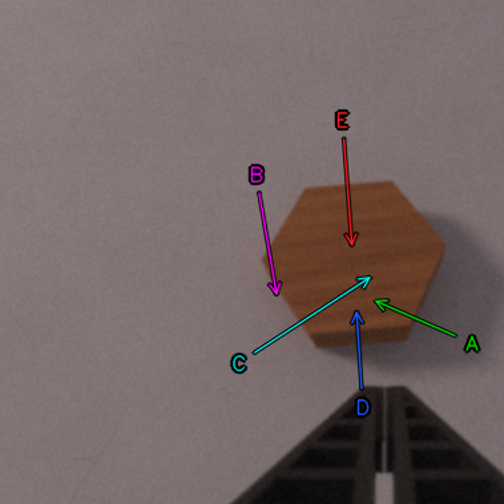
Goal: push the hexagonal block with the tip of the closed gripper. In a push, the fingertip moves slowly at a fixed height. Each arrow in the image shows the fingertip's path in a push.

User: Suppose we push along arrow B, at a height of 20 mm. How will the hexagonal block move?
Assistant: It slides, and turns counterclockwise by about 25° (seen from above).

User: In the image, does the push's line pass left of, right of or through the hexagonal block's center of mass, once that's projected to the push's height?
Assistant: Left of it

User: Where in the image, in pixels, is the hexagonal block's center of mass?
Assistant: (355, 262)

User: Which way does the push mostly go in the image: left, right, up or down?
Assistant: down

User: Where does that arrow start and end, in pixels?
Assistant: From (259, 192) to (276, 293)
